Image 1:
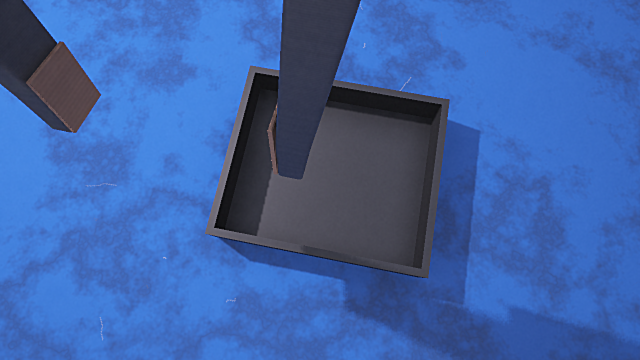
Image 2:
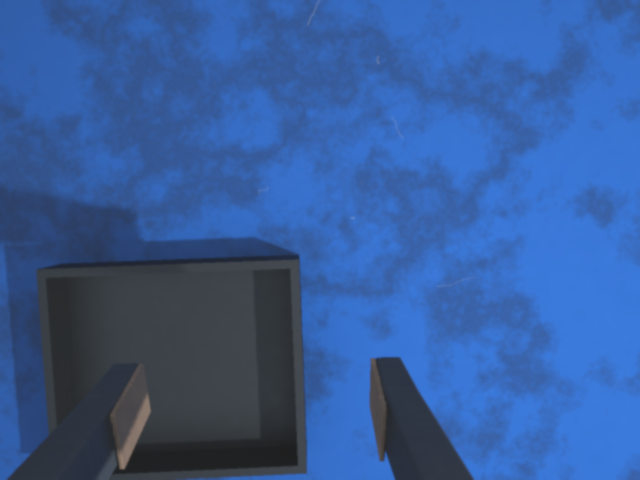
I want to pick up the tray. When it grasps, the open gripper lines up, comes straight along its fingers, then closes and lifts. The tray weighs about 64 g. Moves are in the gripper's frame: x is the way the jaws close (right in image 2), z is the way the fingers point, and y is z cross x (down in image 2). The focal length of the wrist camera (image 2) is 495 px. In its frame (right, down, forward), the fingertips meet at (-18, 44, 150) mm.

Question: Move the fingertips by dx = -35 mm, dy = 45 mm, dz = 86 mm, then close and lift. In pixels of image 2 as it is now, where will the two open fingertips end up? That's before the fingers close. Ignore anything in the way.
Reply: (140, 360) and (276, 356)

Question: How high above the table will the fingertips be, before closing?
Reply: 8 mm

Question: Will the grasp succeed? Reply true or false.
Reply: false

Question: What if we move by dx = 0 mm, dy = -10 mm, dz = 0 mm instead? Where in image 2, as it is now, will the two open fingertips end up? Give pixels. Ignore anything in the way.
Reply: (143, 358) and (370, 352)

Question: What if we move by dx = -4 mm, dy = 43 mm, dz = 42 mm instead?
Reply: (182, 413) and (345, 408)
